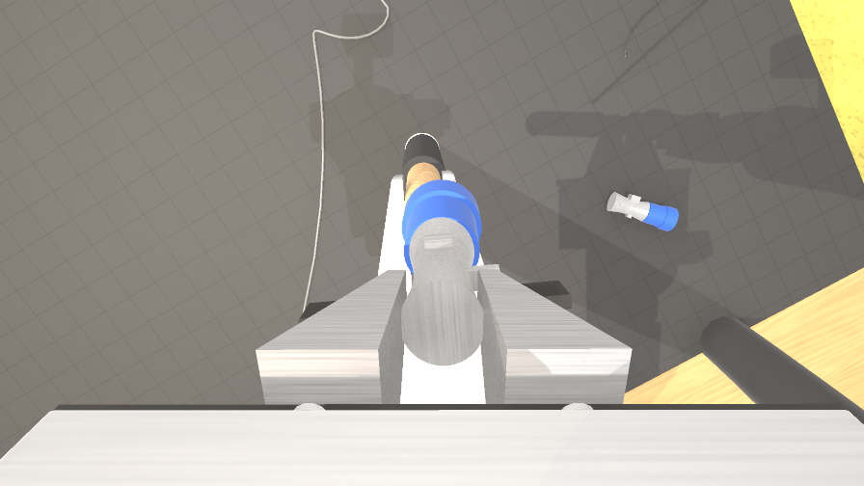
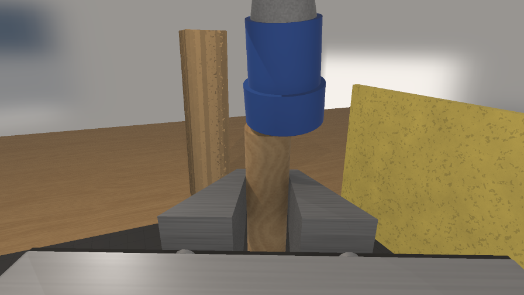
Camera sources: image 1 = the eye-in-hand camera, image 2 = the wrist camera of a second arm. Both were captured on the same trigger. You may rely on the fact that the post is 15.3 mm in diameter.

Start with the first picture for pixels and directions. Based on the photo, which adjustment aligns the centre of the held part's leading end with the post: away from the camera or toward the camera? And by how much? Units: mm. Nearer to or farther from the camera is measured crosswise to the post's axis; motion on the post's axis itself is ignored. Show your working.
The first picture: leading end at [441, 215], post at [425, 217]
The second picture: leading end at [284, 118], post at [267, 126]
Let g be the gap along the axis, d the offset away from the first picture's camera, and s the offset to the right in the first picture
s ≈ 5.3 mm
In the first picture it looks -0.4 mm out along the axis: 0.27 g + 0.96 d - 0.06 s = -0.4
In the second picture it looks 2.7 mm out along the axis: 0.92 g - 0.39 d + 0.01 s = 2.7
Solving: g = 2.5 mm, d = -0.8 mm
=> Away, 0.8 mm

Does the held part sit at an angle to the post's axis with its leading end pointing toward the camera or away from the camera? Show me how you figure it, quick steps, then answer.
If it were straight, the held part would be seen about 16° from end-on
It's seen about 20° from end-on
Its rear end leans 20 - 16 = 4° away from the camera, so its leading end points toward the camera
=> Toward

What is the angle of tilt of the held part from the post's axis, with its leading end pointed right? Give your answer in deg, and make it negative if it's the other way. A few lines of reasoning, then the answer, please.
Leading end at [441, 215]
50 mm back along its center line: [441, 285]
If it were straight, that would be at [450, 271]
The difference has a component of 10.2 px left
At about 4.18 px/mm, that's 10.2 / 4.18 = 2.4 mm
Its rear end leans asin(2.4 / 50) = 3° that way, so its leading end points right
=> 3

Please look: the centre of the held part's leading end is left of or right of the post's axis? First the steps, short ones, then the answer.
Leading end at [441, 215], post at [425, 217]
Gap along the axis ≈ 2.5 mm
Pushed straight on, it lands at [441, 213]
Its miss has a component of 15.8 px right
Scale that way ≈ 2.96 px/mm
Offset = 15.8 / 2.96 = 5.3 mm
=> Right

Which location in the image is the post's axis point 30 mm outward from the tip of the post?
[427, 246]

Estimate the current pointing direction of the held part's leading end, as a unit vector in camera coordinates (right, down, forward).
[0.02, -0.39, 0.92]

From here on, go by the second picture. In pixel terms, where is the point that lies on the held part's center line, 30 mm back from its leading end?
[283, 18]

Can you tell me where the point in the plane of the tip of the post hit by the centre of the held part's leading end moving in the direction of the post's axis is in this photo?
[284, 125]
